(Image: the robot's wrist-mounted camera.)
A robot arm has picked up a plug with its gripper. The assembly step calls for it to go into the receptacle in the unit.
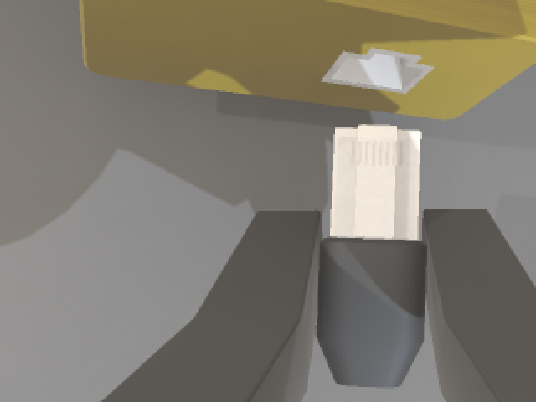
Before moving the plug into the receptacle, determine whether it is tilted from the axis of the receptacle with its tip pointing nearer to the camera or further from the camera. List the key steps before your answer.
If it were straight, the plug would be seen about 69° from end-on
It's seen about 77° from end-on
Its back end leans 77 - 69 = 8° further from the camera, so its tip points nearer to the camera
So: Nearer
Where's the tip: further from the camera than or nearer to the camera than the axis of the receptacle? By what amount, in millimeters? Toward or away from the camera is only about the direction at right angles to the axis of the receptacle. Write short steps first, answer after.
Tip at (377, 133), receptacle at (376, 74)
Gap along the axis ≈ 11.2 mm
Pushed straight in, it lands at (373, 60)
Its miss has a component of 13.5 px nearer to the camera
Scale that way ≈ 3.18 px/mm
Offset = 13.5 / 3.18 = 4.2 mm
So: Nearer, 4.2 mm
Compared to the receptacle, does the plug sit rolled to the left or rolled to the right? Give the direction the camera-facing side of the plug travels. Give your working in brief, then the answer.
Across its tip, its midline runs from (336, 132) to (419, 134)
Matched to the receptacle, that would run from (339, 128) to (414, 138)
So it's rolled about 24° to the left
So: Left
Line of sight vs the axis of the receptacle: 63°
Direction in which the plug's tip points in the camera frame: [0.04, -1.00, 0.09]
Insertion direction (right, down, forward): [-0.04, -0.97, 0.24]
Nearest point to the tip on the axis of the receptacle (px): (380, 143)
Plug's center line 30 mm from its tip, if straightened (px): (389, 353)
